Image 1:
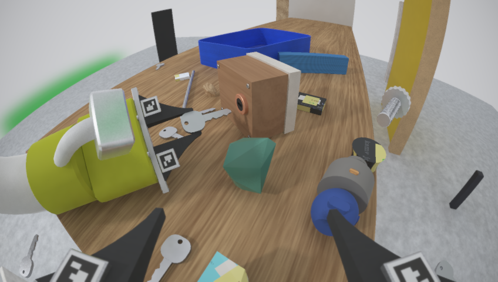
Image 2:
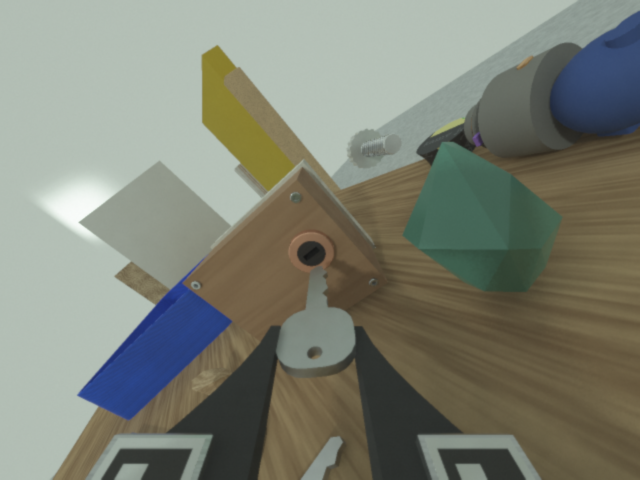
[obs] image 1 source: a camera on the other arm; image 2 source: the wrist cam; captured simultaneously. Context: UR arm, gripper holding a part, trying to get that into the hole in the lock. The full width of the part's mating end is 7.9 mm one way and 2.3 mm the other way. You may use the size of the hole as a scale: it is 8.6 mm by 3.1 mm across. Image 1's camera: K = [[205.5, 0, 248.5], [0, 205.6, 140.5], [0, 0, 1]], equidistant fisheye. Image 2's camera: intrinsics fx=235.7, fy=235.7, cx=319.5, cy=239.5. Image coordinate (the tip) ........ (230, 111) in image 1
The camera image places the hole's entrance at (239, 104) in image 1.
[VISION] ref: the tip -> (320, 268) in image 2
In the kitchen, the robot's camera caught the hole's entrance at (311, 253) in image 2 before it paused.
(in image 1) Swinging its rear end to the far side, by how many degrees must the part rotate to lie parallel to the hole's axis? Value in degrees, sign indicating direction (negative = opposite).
+1
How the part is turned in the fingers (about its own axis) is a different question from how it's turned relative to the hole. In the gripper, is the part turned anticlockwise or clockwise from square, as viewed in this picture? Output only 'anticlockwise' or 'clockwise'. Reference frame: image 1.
anticlockwise
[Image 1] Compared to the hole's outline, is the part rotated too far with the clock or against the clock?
with
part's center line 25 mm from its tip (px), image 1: (207, 118)
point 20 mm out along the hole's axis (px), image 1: (221, 110)
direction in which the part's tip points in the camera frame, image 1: [0.87, -0.29, 0.40]
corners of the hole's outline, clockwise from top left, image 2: (302, 256), (316, 246), (320, 250), (306, 261)
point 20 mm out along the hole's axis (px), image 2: (310, 277)
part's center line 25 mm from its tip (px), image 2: (318, 305)
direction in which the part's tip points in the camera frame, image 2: [0.02, -0.39, 0.92]
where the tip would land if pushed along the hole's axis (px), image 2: (319, 255)
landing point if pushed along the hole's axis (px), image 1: (240, 108)
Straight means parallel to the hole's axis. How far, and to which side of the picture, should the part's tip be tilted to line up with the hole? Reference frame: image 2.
2° to the left
